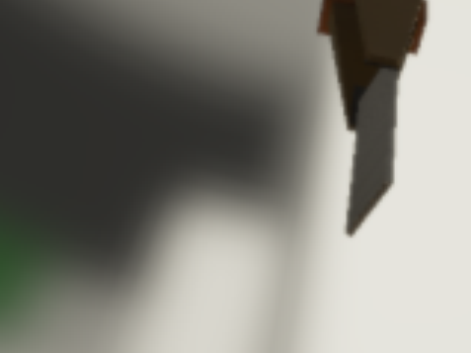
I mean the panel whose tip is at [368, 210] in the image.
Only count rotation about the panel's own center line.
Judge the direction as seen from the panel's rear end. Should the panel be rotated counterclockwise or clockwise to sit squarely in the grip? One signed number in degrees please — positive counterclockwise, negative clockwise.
-16

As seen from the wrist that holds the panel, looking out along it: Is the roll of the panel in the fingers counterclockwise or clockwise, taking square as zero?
Counterclockwise

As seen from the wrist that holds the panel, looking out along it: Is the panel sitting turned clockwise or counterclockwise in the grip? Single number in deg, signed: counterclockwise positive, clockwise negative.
16

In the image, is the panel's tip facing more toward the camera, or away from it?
Toward
